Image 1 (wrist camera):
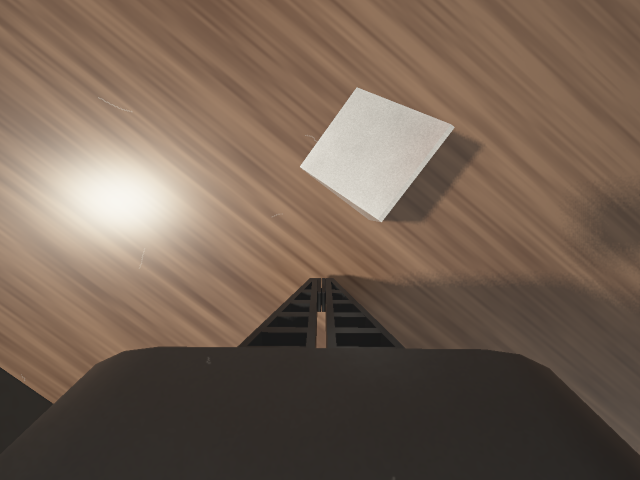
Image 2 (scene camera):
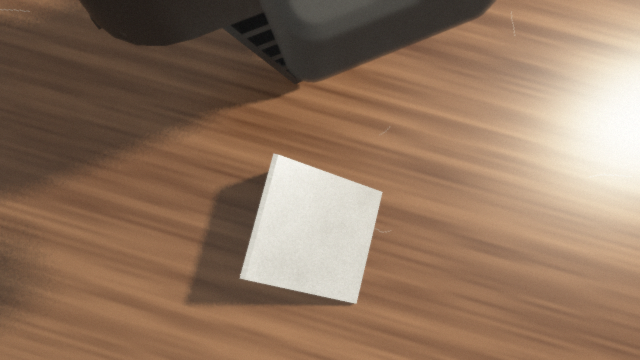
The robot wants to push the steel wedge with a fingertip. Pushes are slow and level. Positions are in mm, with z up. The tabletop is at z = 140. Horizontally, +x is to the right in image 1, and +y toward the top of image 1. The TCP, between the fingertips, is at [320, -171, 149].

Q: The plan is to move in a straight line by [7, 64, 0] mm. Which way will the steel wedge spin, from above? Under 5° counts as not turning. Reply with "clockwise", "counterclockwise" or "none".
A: clockwise
